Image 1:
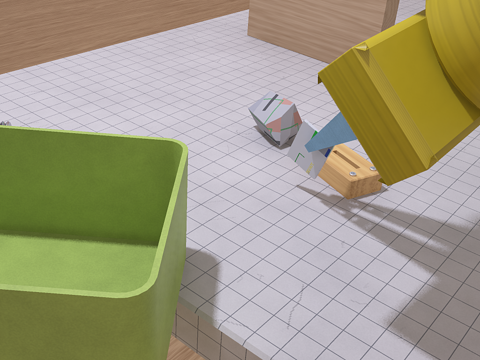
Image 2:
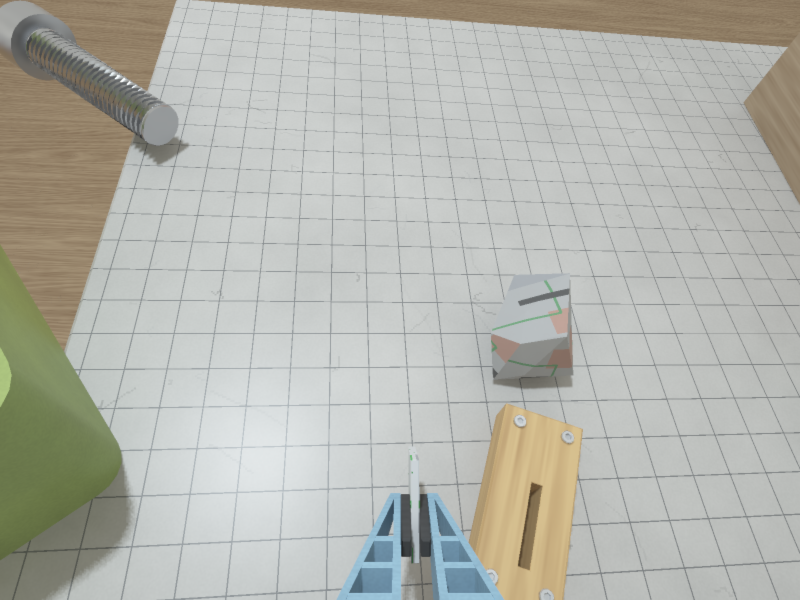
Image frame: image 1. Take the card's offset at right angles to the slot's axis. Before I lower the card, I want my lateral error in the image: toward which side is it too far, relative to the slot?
The left.

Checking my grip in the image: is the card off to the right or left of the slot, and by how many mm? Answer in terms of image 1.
Left, 27.8 mm

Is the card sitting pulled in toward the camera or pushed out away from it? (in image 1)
Pulled in toward the camera, 27.4 mm.

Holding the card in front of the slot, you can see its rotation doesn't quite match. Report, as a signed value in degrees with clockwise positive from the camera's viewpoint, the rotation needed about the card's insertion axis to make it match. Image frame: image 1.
+18.6 degrees

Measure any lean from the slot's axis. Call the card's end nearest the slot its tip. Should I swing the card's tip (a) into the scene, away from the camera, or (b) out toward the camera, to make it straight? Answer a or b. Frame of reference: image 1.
b

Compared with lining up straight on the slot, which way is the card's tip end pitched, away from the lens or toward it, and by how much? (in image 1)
Away from the lens, 16.3°

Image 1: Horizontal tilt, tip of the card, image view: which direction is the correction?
Right

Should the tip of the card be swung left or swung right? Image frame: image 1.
It should be swung right.

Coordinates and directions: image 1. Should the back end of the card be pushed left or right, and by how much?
Left, 14.9°
